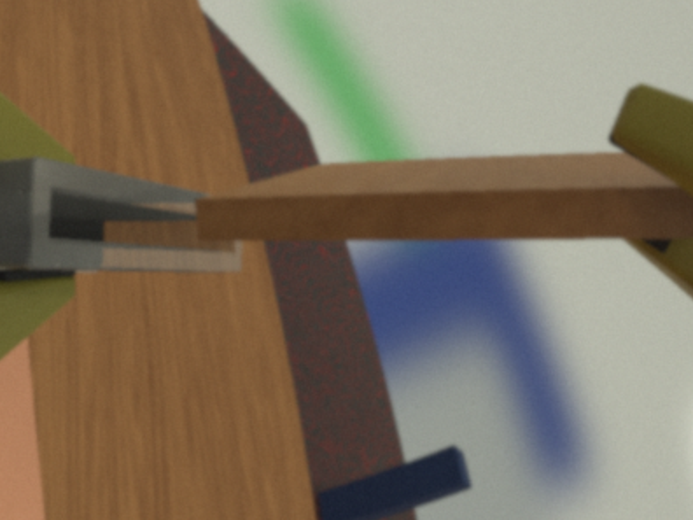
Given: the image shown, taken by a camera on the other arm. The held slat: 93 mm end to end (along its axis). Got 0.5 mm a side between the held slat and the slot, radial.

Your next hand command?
Twist the held slat 13 deg clockwise, as seen from its rear end. Move the held slat 6 mm toward the bottom of the picture and 5 mm nearer to the camera. Then push it straight in.
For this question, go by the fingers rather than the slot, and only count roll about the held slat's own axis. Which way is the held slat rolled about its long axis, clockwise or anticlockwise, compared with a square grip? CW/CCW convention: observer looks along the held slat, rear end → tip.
anticlockwise
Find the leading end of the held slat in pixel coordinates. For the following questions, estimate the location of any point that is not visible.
(274, 193)
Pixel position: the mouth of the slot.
(163, 227)
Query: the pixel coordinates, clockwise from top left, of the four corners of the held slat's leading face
(194, 199), (322, 163), (323, 190), (197, 240)
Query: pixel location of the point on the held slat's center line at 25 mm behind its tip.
(419, 188)
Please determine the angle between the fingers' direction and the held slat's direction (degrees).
30
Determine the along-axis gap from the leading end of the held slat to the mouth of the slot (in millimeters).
20
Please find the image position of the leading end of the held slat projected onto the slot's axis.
(264, 227)
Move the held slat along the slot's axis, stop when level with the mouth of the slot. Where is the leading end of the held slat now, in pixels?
(175, 195)
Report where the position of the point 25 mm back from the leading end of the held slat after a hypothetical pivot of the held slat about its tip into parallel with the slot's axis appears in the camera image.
(419, 190)
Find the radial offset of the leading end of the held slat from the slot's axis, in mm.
7
